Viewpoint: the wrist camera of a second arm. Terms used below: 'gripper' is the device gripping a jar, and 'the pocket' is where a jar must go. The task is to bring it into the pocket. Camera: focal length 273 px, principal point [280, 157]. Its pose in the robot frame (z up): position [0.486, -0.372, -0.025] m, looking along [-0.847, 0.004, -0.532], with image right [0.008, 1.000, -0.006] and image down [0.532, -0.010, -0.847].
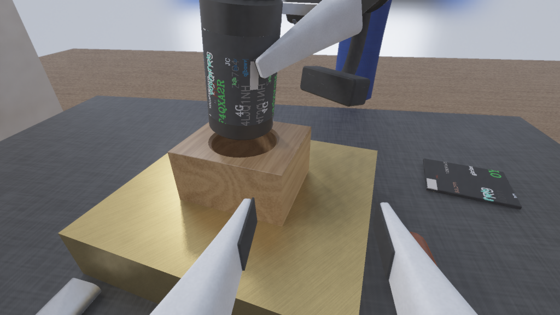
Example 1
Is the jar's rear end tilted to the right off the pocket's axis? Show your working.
Leading end at [241, 124]
50 mm back along its center line: [241, 58]
If it were straight, that would be at [235, 56]
The difference has a component of 5.9 px to the right
At about 1.51 px/mm, that's 5.9 / 1.51 = 3.9 mm
Its rear end leans asin(3.9 / 50) = 4° that way, so its leading end points to the left
So: yes
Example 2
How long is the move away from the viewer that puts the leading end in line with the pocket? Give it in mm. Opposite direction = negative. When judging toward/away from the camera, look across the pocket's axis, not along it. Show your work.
Leading end at [241, 124], pocket at [244, 138]
Gap along the axis ≈ 8.6 mm
Pushed straight in, it lands at [242, 134]
Its miss has a component of 4.7 px away from the viewer
Scale that way ≈ 0.59 px/mm
Offset = 4.7 / 0.59 = 8.0 mm
So: -8.0
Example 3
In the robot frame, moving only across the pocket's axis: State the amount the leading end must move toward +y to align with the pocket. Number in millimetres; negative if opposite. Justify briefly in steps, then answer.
Move to the right ≈ 1.1 mm, along [-0.14, 0.99, 0.00]
Move away from the viewer ≈ -7.9 mm, along [-0.99, -0.14, 0.00]
y: 1.1 × 0.99 + -7.9 × -0.14 = 2.2 mm
So: 2.2
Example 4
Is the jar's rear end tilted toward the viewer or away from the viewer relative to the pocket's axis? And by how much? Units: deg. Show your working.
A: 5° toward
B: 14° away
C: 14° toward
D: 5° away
If it were straight, the jar would be seen about 65° from end-on
It's seen about 60° from end-on
Its rear end leans 65 - 60 = 5° toward the viewer, so its leading end points away from the viewer
So: A
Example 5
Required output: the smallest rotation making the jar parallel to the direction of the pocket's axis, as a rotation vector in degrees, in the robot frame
[5, -5, 0]
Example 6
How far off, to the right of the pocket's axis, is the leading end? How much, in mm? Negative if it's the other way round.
-1.1
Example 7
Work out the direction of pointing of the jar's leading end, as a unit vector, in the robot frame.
[-0.08, -0.09, -0.99]
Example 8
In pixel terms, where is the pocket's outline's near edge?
[245, 155]
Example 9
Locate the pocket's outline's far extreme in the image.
[242, 125]
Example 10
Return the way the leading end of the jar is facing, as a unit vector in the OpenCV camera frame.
[-0.09, 0.80, 0.60]
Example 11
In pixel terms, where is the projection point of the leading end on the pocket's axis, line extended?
[243, 128]
